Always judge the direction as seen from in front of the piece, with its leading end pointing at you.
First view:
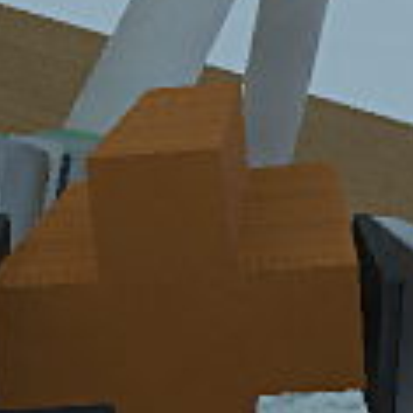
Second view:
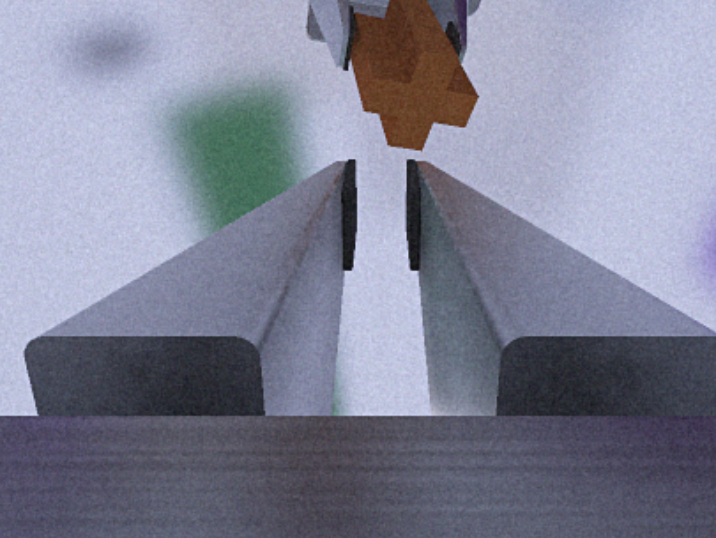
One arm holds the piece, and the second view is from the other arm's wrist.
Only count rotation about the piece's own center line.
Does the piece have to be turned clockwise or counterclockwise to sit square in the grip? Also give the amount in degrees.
Counterclockwise, 5°
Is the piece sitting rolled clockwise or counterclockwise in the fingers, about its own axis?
Clockwise
